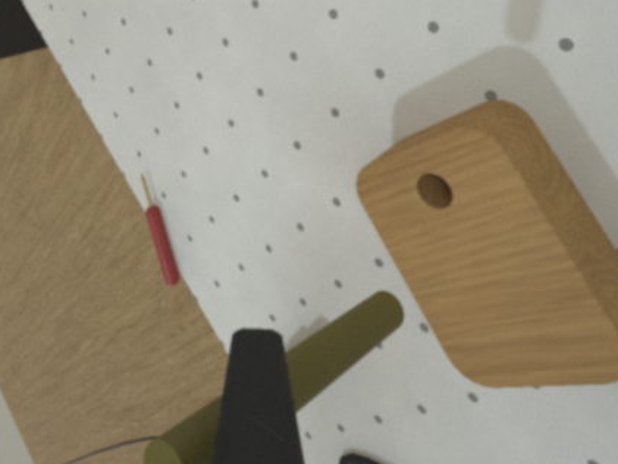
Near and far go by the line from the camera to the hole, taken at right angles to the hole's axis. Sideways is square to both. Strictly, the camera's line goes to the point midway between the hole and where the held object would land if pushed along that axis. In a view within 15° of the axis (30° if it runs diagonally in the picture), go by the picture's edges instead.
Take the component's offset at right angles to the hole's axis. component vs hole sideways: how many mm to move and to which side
10.6 mm, left
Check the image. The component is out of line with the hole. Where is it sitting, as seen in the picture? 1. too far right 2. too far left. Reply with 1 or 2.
1
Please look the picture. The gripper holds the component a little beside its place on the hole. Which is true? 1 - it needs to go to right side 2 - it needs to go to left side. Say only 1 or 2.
2
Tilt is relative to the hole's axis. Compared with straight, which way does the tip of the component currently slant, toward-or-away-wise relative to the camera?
Away from the camera
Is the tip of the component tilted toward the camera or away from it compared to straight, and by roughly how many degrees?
Away from the camera, 16°
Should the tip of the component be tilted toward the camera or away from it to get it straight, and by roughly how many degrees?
Toward the camera, 16°
